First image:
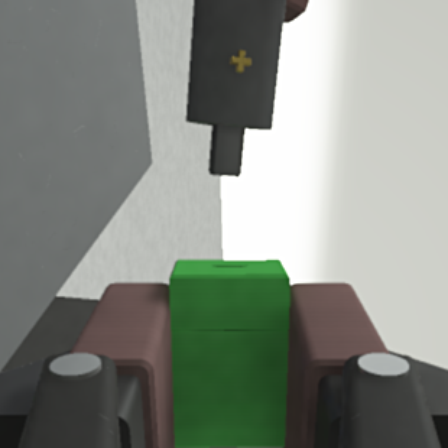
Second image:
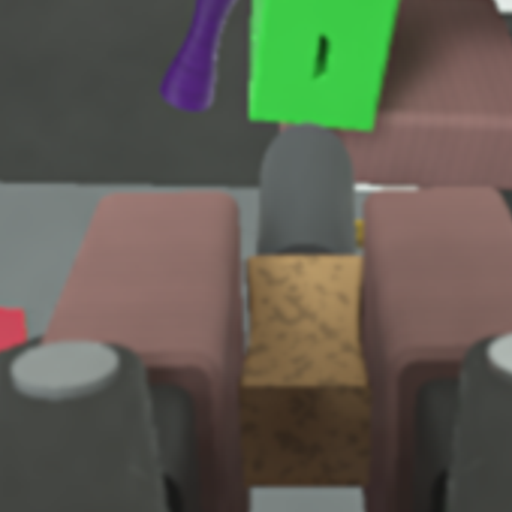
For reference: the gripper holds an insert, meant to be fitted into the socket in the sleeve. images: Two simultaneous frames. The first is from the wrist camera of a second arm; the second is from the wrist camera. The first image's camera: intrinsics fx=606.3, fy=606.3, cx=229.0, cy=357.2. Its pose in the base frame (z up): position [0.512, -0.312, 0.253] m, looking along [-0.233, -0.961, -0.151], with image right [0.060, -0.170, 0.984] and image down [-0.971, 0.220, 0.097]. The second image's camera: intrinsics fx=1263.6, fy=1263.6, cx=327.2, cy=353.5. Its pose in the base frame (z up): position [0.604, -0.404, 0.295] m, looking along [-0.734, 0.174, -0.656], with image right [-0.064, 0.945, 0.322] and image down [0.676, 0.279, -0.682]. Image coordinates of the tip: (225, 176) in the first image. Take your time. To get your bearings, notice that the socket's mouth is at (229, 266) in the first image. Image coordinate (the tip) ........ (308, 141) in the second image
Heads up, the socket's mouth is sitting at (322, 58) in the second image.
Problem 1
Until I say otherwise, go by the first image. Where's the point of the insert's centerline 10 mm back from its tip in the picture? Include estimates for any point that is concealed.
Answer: (232, 92)

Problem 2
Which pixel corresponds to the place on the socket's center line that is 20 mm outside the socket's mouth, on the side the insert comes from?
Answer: (228, 103)

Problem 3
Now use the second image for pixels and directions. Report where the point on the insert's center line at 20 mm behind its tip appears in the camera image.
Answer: (306, 294)

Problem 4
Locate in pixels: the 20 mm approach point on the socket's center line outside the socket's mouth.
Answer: (328, 207)

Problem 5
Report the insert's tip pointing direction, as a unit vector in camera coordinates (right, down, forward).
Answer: [-0.01, -0.66, 0.75]

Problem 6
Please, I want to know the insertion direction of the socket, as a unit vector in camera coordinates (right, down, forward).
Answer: [-0.03, -0.73, 0.68]

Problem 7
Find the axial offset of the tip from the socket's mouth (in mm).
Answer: 11 mm

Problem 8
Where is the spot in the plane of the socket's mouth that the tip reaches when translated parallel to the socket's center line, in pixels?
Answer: (305, 61)

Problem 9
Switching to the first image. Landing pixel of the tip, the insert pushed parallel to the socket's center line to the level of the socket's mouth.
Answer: (225, 264)

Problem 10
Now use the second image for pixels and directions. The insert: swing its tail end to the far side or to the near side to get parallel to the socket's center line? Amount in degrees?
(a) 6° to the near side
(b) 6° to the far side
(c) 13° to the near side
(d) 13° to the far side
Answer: b

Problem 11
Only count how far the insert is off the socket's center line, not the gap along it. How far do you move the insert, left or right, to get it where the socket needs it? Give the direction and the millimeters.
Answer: 1 mm right

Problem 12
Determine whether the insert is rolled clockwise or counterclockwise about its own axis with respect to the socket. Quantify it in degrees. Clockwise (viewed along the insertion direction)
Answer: counterclockwise, 8°

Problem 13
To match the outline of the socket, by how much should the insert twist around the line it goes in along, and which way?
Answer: Clockwise, 8°.

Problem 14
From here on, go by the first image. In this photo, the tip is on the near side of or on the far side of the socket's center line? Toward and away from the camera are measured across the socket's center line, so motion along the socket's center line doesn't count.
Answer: far side

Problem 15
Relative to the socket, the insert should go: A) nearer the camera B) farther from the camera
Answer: A
